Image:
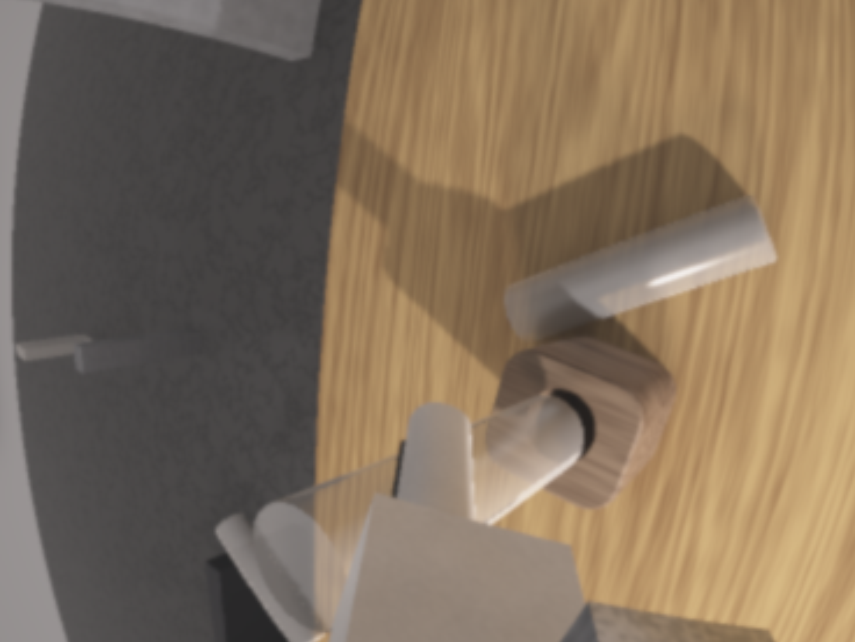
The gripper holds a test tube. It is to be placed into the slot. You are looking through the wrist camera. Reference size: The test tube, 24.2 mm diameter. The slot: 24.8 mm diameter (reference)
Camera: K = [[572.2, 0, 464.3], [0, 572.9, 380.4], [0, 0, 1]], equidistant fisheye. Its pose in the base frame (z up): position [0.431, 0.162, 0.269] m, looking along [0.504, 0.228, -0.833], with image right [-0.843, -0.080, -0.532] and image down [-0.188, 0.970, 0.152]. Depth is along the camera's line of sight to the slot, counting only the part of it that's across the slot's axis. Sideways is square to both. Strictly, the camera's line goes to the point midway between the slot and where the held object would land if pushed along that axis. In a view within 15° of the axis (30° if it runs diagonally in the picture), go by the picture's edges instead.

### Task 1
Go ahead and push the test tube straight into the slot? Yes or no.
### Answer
Yes. It's lined up and straight, so slide it straight in.
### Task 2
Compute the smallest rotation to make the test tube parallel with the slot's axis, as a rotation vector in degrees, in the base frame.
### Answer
[0, 0, 0]
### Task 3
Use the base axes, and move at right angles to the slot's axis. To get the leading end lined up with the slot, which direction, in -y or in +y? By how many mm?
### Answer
0.0 mm
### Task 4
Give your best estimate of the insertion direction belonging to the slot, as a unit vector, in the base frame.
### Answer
[0.00, 0.00, -1.00]
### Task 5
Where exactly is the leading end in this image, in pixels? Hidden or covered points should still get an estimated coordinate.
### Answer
[548, 433]
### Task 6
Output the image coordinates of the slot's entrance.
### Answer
[560, 426]
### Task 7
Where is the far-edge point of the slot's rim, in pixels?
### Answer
[531, 442]
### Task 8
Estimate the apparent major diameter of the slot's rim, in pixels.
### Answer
76
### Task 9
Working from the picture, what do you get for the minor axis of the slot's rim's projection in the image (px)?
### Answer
68
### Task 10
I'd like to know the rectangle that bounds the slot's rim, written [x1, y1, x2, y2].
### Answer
[526, 388, 596, 463]
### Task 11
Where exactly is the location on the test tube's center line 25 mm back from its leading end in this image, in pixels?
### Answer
[510, 454]
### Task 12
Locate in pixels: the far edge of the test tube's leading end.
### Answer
[521, 448]
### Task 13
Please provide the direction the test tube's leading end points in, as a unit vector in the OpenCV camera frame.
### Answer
[0.53, -0.15, 0.83]
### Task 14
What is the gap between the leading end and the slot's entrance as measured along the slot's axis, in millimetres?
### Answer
9.8
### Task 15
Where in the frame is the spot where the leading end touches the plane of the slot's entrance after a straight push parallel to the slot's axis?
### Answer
[560, 426]
